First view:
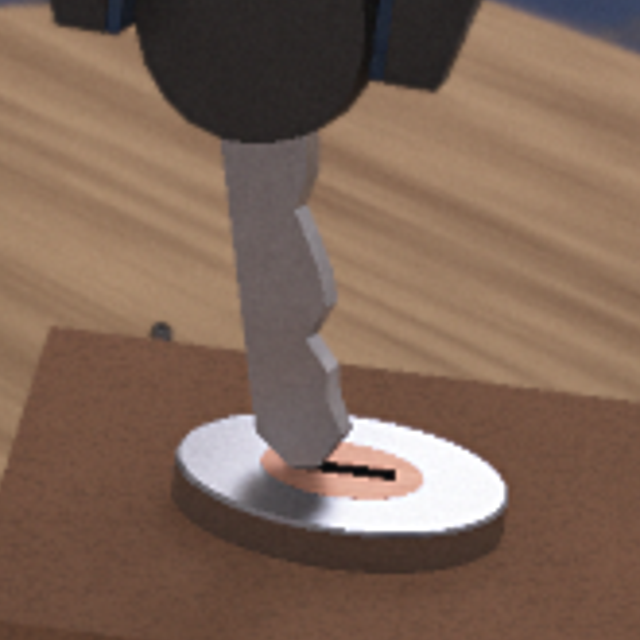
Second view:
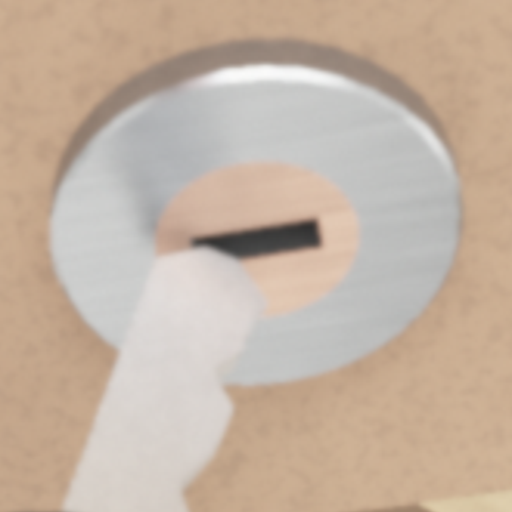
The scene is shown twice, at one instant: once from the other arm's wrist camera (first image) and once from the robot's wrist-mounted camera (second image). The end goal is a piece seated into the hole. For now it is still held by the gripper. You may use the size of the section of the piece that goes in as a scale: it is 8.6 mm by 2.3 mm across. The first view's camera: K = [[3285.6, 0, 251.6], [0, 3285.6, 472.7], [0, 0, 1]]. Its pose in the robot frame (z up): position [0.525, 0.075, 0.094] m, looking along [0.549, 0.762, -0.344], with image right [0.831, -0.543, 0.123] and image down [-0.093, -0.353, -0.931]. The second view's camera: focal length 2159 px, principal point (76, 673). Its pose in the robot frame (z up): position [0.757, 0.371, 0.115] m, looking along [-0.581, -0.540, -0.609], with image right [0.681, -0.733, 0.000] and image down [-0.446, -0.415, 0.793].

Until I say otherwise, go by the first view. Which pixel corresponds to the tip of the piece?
(308, 463)
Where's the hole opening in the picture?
(342, 469)
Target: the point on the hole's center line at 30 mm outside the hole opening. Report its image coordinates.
(389, 139)
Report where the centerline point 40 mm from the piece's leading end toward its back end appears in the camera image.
(255, 8)
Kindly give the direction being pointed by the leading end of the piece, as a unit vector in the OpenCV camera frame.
[0.12, 0.96, 0.25]
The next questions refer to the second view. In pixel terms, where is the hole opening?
(256, 242)
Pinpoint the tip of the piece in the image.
(216, 265)
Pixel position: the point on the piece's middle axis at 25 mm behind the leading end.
(135, 505)
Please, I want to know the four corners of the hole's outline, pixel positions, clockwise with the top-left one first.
(188, 236), (319, 216), (323, 247), (195, 267)
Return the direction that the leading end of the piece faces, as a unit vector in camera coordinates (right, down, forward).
[0.25, -0.75, 0.62]
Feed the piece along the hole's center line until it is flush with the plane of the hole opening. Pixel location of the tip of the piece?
(216, 260)
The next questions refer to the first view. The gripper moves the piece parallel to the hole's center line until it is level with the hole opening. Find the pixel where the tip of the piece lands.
(307, 469)
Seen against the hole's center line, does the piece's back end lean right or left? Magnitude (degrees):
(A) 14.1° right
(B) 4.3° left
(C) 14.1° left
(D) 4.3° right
C
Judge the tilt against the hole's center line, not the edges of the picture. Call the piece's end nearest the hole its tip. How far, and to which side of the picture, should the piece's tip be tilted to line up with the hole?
14.1° to the left
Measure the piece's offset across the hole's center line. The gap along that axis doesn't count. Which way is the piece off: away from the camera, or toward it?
toward
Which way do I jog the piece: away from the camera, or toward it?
away
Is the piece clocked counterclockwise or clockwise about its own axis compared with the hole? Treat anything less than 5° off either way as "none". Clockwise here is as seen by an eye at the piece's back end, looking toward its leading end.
Clockwise
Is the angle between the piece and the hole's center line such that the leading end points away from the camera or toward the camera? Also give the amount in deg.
Toward, 4.7°
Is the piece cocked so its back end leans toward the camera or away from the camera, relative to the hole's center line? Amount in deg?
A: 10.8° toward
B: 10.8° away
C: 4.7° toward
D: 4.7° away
D
